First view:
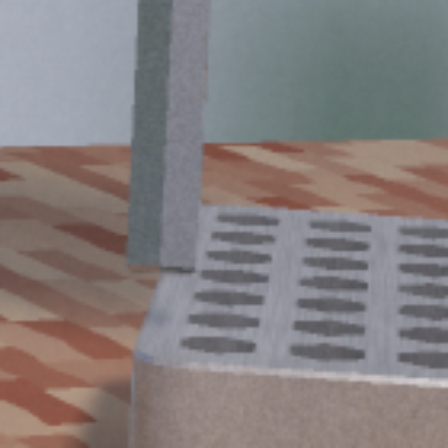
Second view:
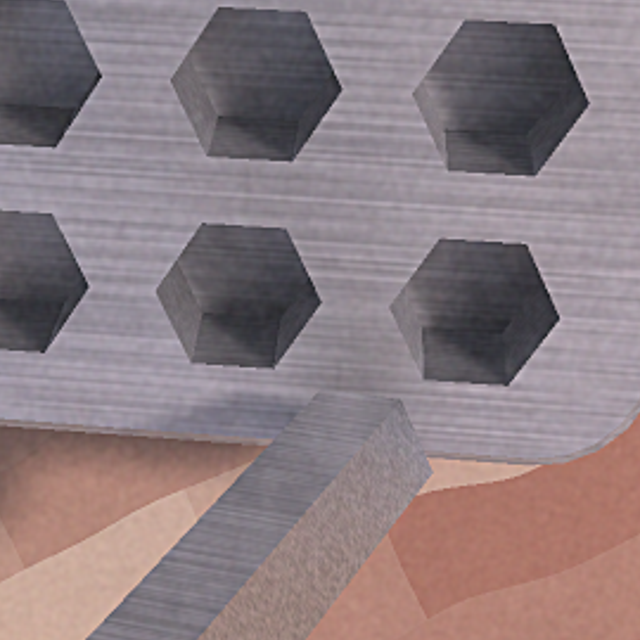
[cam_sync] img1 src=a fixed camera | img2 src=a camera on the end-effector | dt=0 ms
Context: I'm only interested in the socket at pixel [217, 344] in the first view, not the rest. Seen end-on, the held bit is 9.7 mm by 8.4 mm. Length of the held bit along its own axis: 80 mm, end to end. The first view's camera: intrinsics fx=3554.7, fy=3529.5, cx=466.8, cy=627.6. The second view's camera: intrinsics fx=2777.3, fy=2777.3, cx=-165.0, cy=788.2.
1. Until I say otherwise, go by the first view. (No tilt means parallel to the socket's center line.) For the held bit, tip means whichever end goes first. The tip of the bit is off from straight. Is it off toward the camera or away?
toward

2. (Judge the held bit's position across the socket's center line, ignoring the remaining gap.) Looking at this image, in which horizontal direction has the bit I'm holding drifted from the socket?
To the left.

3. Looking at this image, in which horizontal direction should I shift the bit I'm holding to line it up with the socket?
To the right.

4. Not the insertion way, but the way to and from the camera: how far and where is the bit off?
6.7 mm too far from the camera

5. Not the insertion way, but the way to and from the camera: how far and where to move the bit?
6.7 mm closer to the camera
